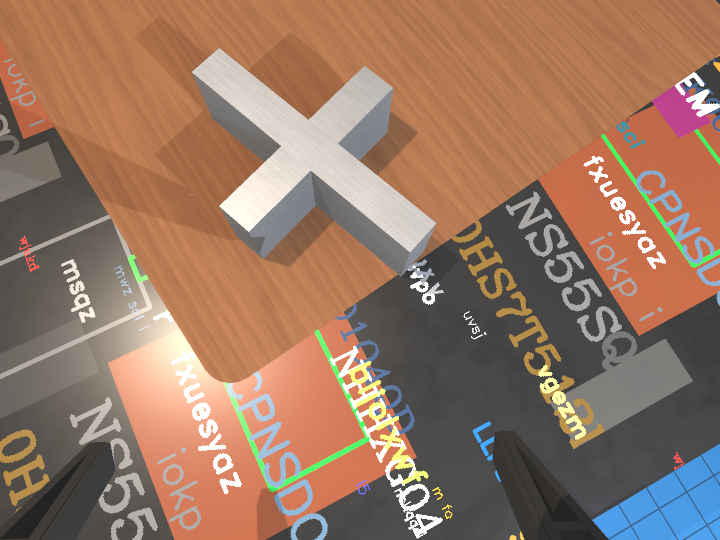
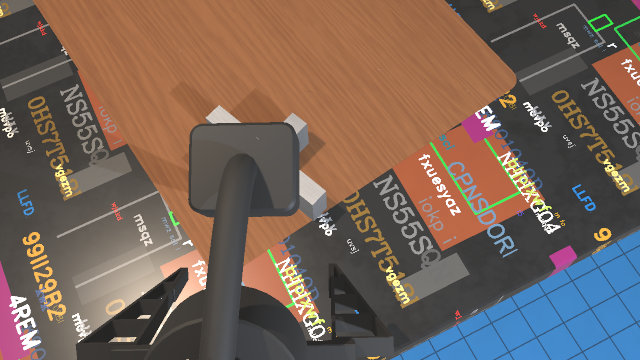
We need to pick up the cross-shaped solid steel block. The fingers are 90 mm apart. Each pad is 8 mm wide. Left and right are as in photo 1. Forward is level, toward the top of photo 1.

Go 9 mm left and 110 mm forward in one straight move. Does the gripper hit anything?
No.
